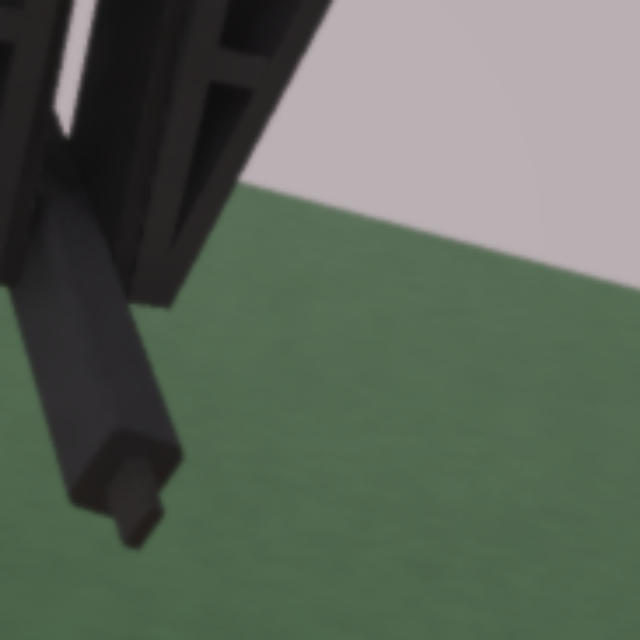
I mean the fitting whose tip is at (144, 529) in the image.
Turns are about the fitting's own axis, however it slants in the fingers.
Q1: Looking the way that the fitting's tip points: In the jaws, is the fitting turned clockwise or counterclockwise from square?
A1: counterclockwise
